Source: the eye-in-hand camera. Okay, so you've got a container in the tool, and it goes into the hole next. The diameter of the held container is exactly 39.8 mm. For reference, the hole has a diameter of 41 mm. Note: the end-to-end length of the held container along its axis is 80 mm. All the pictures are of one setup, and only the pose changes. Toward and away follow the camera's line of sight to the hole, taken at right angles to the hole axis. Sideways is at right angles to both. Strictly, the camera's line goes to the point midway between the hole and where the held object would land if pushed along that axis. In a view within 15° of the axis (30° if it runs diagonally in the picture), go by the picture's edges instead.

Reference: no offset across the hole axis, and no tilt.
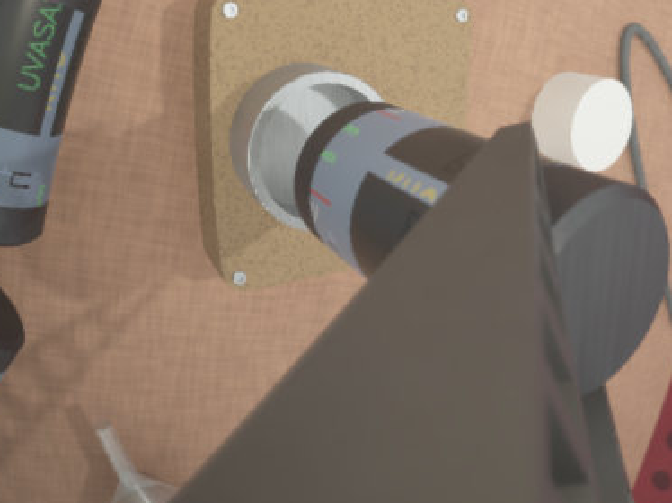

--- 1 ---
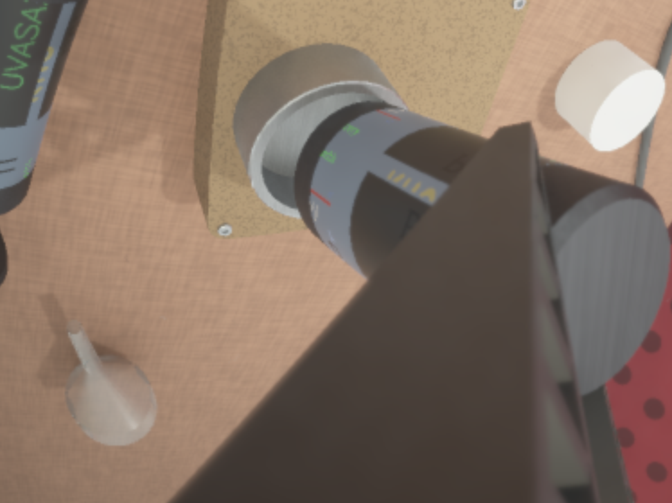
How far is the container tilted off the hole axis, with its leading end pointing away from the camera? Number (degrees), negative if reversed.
19.8
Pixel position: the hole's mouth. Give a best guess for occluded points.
(335, 156)

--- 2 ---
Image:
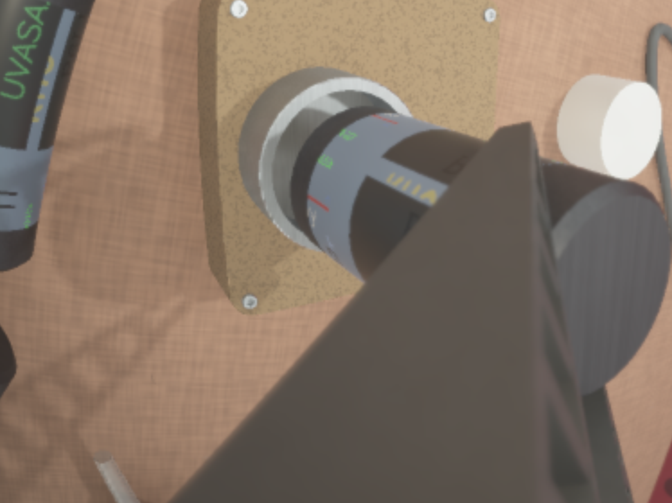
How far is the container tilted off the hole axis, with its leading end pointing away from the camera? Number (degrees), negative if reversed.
-0.6
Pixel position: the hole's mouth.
(346, 168)

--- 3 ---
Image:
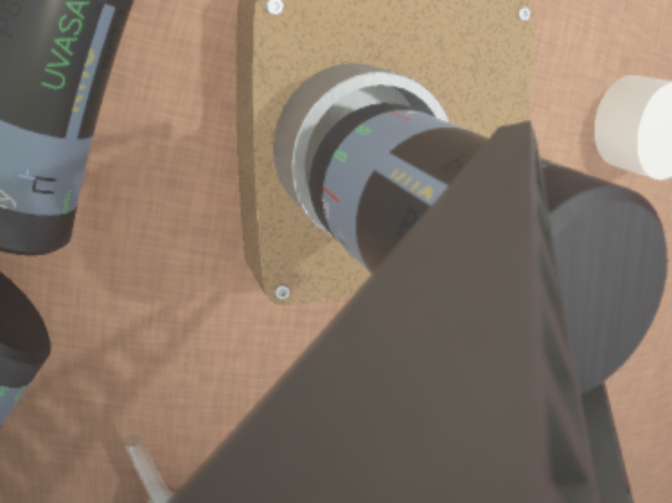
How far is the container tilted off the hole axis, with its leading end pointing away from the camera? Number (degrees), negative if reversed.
0.0
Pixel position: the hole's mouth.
(378, 161)

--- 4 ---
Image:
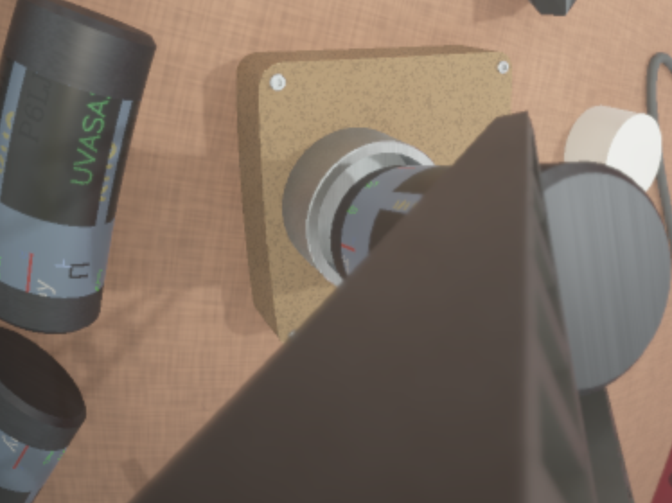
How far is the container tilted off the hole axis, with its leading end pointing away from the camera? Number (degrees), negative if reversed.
17.1
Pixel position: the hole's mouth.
(381, 220)
